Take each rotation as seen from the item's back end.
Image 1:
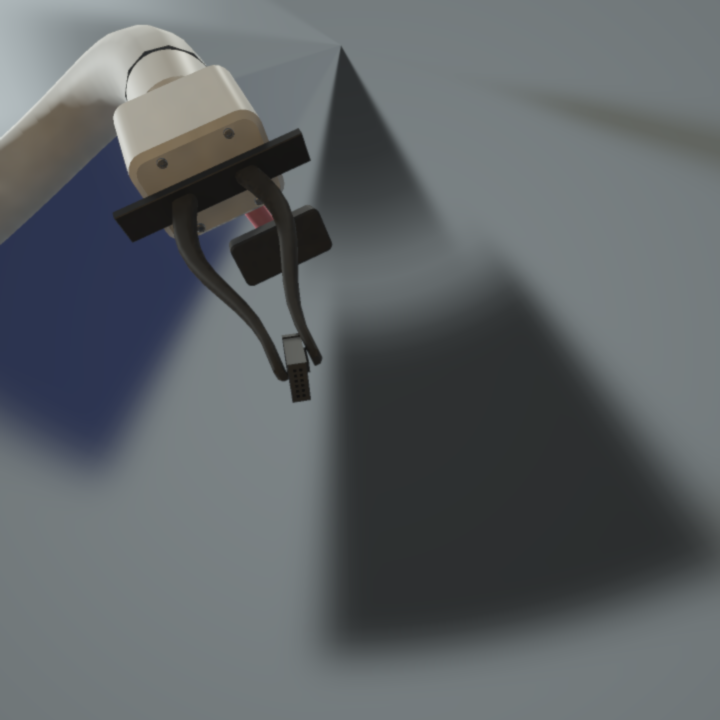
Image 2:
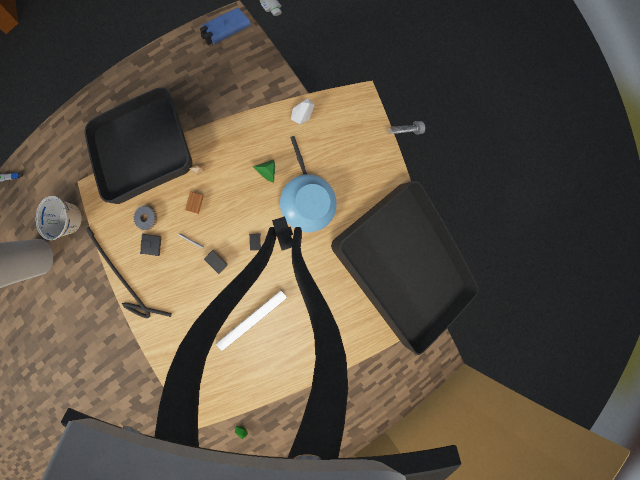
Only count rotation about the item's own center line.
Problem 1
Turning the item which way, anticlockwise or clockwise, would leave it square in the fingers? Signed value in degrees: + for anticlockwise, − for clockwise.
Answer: -18
